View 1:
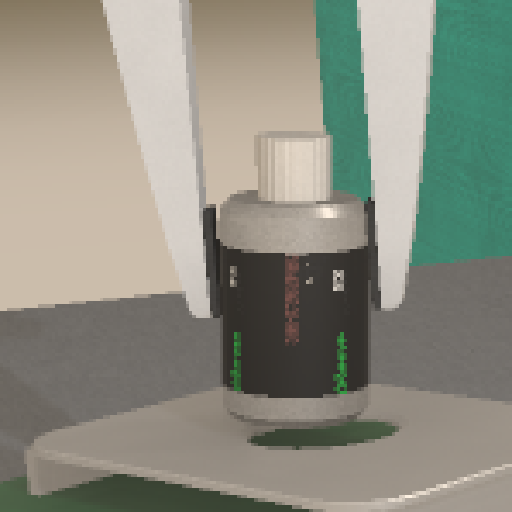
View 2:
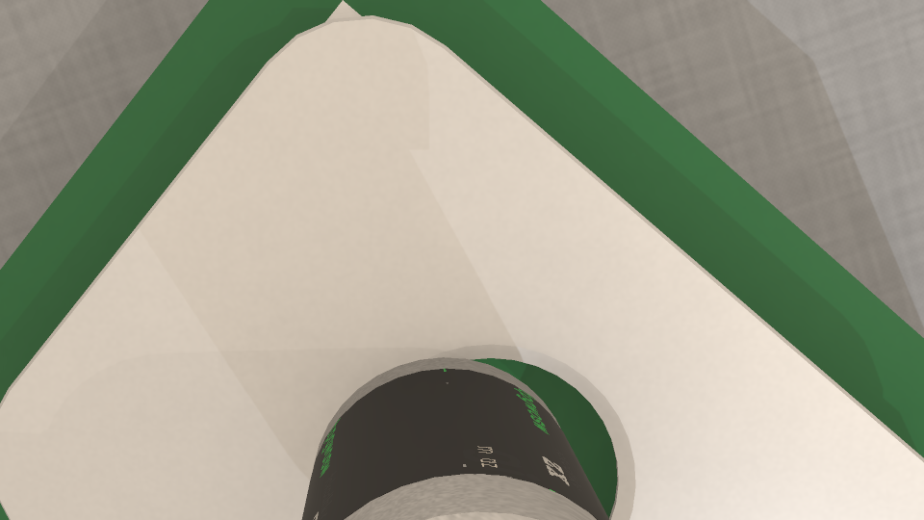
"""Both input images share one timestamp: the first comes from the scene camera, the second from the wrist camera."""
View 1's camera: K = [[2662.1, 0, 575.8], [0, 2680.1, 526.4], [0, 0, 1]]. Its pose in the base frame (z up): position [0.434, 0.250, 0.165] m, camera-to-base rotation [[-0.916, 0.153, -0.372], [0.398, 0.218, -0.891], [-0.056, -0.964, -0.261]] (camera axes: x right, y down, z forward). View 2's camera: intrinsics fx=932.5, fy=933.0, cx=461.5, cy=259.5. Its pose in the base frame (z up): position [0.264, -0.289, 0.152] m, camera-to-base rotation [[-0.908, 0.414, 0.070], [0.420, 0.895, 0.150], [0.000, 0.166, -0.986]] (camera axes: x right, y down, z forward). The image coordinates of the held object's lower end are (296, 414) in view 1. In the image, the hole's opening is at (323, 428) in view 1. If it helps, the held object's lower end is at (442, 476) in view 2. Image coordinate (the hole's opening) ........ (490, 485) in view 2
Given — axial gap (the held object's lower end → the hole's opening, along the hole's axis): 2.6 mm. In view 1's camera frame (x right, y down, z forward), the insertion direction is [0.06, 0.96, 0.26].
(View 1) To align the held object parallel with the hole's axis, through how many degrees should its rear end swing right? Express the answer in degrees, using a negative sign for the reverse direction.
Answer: -4

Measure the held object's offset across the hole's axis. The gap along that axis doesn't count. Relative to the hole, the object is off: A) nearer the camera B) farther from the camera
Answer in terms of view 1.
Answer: B

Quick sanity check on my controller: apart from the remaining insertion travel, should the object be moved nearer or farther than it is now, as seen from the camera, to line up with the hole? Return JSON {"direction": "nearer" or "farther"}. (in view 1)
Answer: {"direction": "nearer"}

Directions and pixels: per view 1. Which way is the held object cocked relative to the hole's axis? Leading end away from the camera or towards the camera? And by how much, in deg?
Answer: away, 1°

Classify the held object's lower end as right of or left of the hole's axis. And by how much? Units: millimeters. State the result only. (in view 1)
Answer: left, 5.2 mm

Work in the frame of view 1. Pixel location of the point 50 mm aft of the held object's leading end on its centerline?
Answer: (294, 162)

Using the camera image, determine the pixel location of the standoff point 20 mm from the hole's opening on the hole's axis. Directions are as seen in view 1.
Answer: (315, 329)

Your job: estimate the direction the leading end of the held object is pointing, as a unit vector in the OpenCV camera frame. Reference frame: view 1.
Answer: [-0.02, 0.96, 0.26]

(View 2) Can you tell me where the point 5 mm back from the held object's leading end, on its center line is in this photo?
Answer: (444, 494)

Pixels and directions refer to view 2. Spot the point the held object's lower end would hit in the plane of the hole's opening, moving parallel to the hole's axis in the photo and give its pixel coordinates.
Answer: (442, 467)

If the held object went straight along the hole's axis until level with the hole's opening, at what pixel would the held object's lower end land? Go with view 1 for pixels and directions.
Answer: (297, 427)

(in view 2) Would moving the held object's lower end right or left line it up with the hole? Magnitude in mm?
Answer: right, 5.6 mm

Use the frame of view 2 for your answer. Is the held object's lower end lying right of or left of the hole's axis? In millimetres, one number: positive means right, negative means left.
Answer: -5.6
